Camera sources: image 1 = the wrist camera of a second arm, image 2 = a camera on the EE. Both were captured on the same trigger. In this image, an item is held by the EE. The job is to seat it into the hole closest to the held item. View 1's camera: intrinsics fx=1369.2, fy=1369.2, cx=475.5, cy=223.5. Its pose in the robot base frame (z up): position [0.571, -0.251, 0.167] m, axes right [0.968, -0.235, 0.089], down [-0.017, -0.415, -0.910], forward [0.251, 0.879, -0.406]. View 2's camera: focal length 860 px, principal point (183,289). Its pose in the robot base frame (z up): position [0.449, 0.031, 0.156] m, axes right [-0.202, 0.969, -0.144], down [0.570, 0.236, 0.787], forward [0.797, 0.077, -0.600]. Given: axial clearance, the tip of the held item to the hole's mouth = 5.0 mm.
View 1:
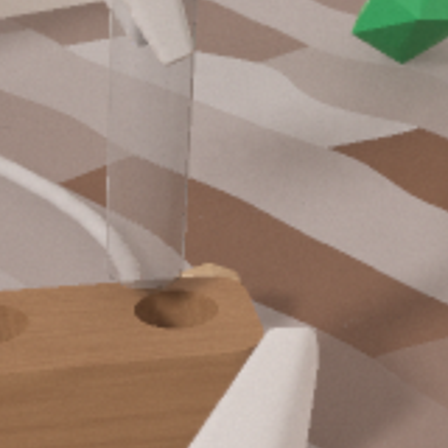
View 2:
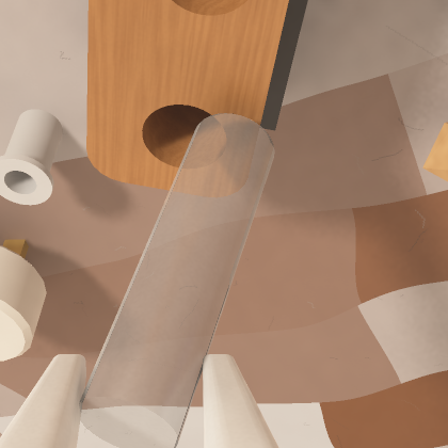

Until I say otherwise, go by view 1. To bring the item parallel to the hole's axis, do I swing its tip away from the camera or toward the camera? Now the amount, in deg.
Toward, 8°
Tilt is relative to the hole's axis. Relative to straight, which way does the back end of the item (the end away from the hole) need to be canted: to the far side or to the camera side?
Far side
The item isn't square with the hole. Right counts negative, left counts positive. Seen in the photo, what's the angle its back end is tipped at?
-2°
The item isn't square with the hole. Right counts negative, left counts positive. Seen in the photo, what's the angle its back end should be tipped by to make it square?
2°
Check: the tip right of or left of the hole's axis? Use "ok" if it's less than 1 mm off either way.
Left
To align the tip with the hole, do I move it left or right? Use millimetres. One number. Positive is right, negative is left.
7.2
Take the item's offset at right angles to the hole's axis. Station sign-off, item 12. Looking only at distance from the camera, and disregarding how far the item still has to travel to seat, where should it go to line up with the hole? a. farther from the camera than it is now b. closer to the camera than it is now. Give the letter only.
b
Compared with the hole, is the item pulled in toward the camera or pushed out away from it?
Pushed out
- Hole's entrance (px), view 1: (176,309)
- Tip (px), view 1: (144,270)
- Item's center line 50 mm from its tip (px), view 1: (151,81)
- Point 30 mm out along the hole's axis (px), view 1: (176,190)
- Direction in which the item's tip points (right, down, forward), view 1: [-0.15, 0.84, 0.52]
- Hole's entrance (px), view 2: (184,137)
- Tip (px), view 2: (234,143)
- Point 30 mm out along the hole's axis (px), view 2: (163,238)
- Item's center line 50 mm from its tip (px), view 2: (165,325)
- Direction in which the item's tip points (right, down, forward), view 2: [0.29, -0.76, 0.58]
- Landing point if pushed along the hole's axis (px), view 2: (237,127)
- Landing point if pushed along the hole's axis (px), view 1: (144,289)
